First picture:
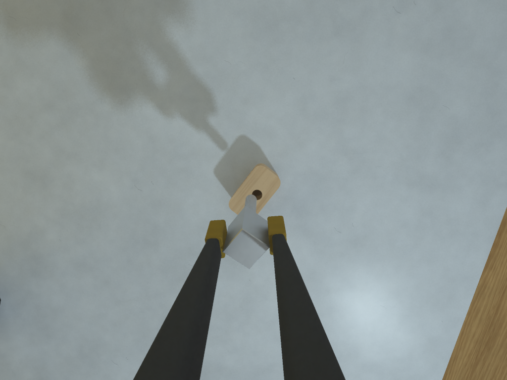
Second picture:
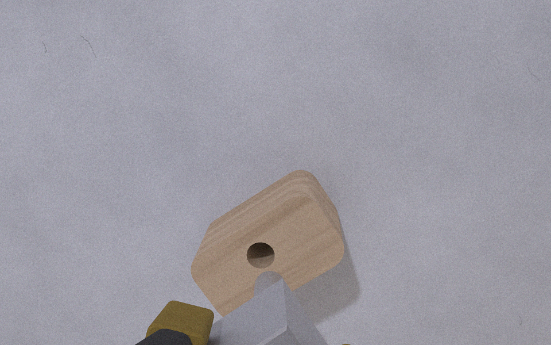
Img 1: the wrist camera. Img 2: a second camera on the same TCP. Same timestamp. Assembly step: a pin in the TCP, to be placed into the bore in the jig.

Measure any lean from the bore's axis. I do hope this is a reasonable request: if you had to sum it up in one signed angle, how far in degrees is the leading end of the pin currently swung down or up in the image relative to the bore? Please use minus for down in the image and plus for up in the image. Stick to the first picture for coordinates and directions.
+12°
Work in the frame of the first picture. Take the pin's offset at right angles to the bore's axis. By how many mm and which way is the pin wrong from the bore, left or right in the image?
4.2 mm left
